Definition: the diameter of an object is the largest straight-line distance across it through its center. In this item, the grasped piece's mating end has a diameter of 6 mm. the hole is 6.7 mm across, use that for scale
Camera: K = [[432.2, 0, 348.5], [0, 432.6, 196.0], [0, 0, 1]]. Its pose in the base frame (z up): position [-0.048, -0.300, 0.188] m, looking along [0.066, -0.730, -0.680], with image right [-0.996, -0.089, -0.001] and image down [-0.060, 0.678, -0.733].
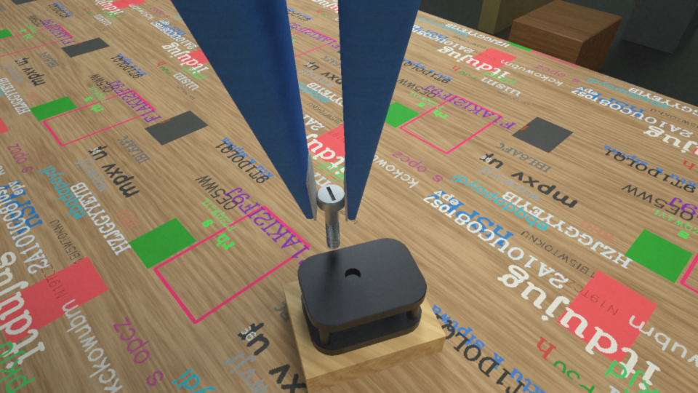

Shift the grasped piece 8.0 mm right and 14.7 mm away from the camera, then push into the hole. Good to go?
Not yet. That move goes the wrong way. Swing the grasped piece's rear end 3° away from the camera, pivoting on its tip. Move the grasped piece 8.0 mm right and 14.7 mm toward the camera. Then push it straight in.
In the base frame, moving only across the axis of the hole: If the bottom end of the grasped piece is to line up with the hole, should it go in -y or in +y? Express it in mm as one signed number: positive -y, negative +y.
-13.7
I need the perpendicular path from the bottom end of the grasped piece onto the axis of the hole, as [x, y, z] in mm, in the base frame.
[-9.6, 13.7, 0.0]
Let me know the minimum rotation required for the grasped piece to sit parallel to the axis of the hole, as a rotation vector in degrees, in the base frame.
[3, 0, 0]
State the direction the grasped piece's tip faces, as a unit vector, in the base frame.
[0.00, -0.04, -1.00]
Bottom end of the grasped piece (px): (333, 244)
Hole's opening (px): (352, 274)
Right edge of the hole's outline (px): (360, 274)
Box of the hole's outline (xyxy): [344, 268, 360, 281]
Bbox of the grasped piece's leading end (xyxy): [326, 238, 340, 249]
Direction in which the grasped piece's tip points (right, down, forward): [0.00, 0.70, 0.71]
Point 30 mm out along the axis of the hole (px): (353, 224)
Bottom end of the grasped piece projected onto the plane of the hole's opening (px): (333, 247)
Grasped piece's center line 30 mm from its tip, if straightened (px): (331, 192)
